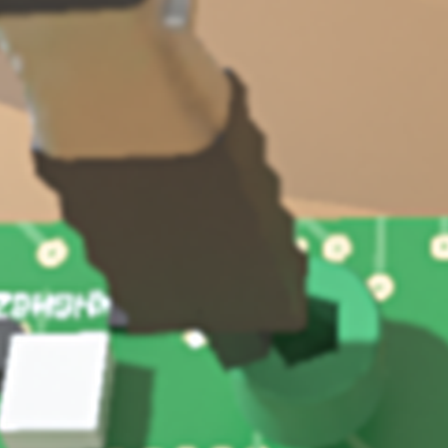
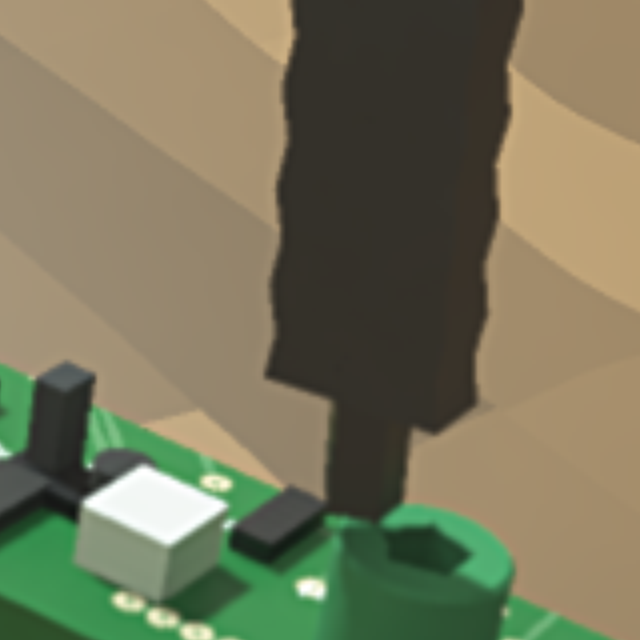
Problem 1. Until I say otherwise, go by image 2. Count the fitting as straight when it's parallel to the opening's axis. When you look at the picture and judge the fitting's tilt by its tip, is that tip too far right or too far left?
The tip is too far right.
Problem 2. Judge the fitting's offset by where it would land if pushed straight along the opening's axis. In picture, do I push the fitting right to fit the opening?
Yes
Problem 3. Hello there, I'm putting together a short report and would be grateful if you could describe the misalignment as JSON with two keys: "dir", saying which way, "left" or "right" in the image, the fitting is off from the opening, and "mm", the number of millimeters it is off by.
{"dir": "left", "mm": 4.6}
